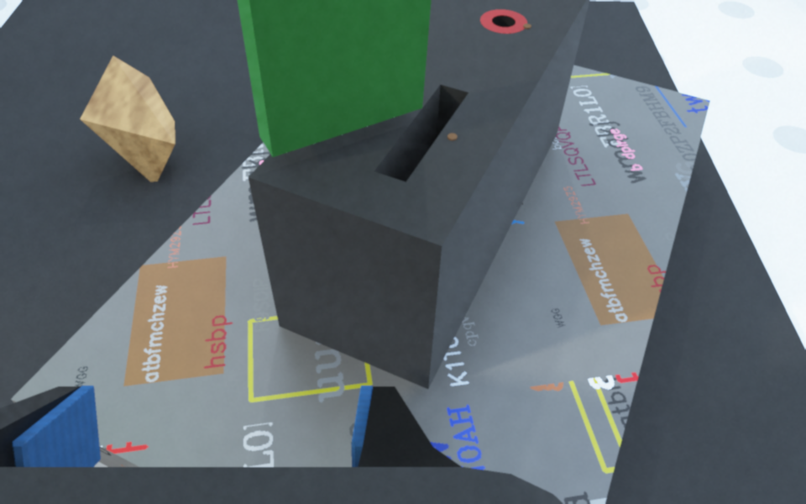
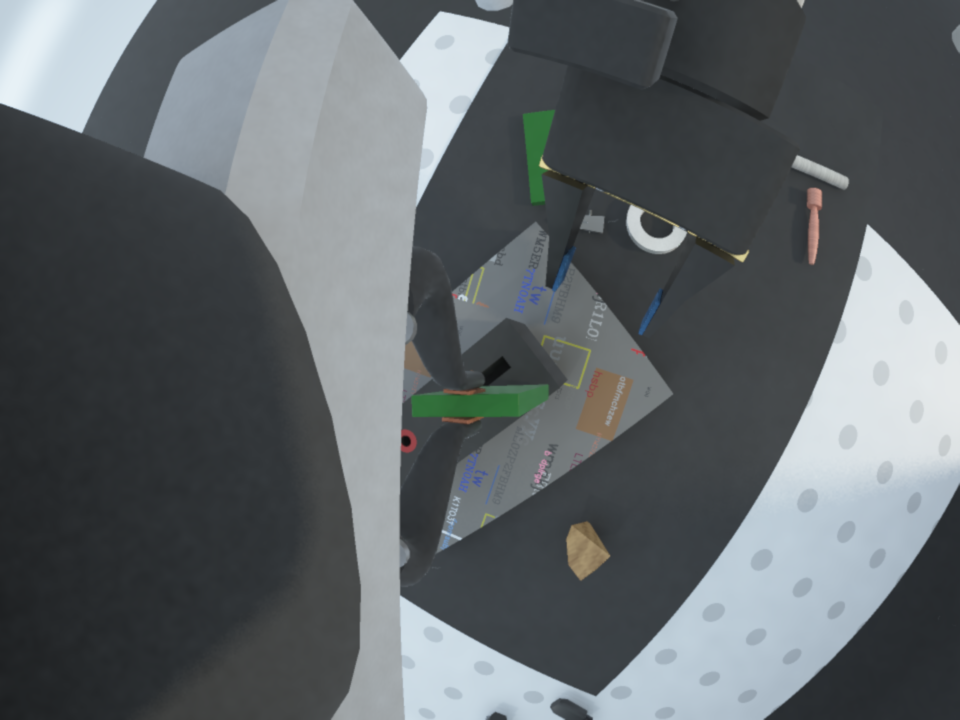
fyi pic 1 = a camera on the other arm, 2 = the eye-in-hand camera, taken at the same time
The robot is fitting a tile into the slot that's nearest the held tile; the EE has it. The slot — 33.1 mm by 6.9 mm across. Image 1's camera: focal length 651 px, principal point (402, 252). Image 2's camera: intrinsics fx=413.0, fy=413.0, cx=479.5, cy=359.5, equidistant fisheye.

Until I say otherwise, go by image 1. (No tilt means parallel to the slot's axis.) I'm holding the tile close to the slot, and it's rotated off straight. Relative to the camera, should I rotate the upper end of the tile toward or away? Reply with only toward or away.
away
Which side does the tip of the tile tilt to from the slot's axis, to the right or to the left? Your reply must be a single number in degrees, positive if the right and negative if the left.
-1
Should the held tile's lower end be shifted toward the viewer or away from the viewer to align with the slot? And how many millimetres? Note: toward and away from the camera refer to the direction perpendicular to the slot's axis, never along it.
Away, 3.9 mm
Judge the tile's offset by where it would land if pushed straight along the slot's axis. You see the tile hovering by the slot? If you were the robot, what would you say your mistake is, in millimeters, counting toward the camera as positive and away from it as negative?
+3.9 mm
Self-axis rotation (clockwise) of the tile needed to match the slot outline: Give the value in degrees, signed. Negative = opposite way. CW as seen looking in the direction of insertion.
-35
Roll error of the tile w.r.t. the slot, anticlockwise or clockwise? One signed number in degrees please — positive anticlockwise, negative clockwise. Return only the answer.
-35
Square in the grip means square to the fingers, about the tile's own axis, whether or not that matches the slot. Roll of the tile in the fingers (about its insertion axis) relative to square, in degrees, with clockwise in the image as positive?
-5°
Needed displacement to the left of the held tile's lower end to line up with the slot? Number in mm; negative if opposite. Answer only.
-16.5
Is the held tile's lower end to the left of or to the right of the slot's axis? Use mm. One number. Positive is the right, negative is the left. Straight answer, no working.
-16.5
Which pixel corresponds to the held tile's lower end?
(343, 122)
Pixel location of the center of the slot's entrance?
(424, 129)
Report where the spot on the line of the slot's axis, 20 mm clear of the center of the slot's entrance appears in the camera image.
(429, 42)
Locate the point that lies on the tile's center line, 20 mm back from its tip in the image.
(340, 32)
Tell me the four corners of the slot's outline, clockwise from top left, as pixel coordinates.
(440, 84), (468, 92), (406, 182), (373, 171)
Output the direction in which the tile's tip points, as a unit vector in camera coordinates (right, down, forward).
[-0.04, 0.63, 0.77]
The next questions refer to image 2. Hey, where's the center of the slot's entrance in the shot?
(479, 383)
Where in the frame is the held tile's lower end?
(512, 392)
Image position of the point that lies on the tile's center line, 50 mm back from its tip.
(481, 400)
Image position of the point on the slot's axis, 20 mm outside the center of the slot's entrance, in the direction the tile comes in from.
(466, 386)
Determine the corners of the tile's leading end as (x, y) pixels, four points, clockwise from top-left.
(477, 386), (548, 384), (548, 399), (477, 400)
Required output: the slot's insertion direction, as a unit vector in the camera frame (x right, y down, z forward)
[0.28, -0.03, 0.96]
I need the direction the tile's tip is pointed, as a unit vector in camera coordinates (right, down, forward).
[0.28, 0.02, 0.96]
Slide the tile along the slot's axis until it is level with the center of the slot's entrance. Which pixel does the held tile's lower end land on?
(514, 391)
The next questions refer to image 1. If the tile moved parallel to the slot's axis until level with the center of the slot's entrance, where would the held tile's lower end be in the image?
(344, 140)
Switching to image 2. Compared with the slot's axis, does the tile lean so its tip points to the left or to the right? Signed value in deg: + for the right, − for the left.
0
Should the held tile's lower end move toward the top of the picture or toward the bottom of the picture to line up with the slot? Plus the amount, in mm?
Up, 3.7 mm
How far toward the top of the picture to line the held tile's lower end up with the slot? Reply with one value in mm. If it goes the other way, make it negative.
3.7
